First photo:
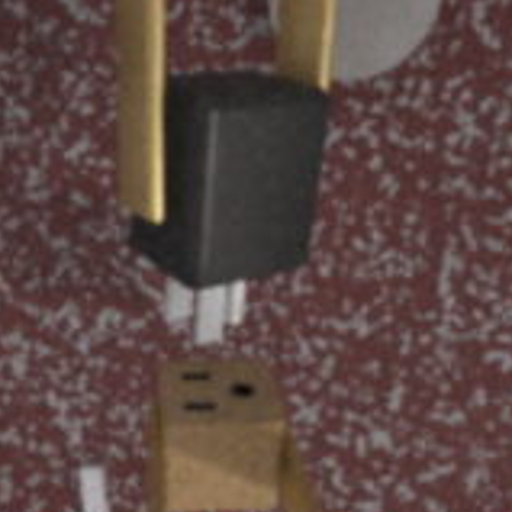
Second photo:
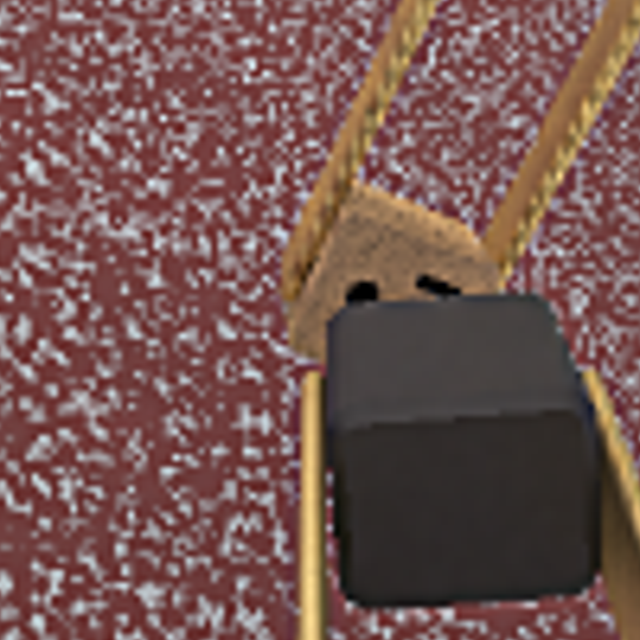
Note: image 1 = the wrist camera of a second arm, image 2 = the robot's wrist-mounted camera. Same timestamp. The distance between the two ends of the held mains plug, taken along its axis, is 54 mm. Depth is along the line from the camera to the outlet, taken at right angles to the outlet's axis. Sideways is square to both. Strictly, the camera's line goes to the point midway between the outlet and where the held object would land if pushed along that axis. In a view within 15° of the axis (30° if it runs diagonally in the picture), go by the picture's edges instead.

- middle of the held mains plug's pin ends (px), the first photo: (211, 325)
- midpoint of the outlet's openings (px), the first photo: (218, 390)
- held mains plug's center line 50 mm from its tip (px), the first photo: (229, 101)
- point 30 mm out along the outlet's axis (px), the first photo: (222, 283)
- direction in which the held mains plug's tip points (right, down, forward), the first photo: [-0.03, 0.88, 0.47]
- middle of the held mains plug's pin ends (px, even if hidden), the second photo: (433, 342)
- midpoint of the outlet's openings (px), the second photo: (395, 310)
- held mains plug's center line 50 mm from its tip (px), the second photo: (464, 494)
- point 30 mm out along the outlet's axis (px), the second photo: (419, 374)
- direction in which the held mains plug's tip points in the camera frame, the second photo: [0.00, -0.31, 0.95]
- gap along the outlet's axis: 20.6 mm
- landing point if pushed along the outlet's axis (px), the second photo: (415, 301)
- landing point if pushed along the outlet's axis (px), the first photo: (209, 397)

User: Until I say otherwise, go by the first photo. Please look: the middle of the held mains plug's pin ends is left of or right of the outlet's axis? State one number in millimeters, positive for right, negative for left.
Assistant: -2.2

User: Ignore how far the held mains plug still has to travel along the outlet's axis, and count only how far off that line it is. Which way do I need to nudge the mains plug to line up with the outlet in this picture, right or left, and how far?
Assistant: Right, 2.2 mm

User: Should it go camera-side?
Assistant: No.

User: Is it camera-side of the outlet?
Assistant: Yes.

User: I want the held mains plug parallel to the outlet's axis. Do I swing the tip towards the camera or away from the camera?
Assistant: away

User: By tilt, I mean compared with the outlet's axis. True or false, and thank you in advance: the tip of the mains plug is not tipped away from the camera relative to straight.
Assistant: True

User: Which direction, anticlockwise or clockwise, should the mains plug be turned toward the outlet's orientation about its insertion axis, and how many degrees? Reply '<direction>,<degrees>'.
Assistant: clockwise,28

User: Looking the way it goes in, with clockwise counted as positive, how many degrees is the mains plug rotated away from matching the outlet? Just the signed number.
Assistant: -28
